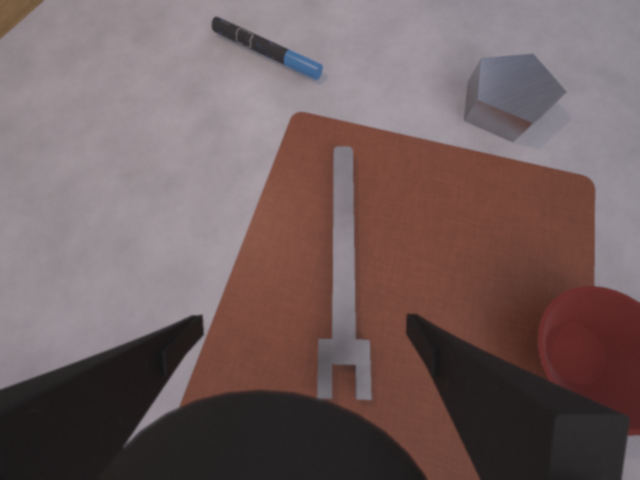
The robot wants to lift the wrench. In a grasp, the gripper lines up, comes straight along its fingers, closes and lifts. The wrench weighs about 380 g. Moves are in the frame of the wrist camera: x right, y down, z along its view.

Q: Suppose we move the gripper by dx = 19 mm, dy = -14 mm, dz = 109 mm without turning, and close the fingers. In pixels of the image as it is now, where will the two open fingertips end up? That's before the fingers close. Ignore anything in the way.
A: [276, 271] and [389, 270]

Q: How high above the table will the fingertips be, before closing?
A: 6 mm

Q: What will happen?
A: It's held firmly, and lifts cleanly.
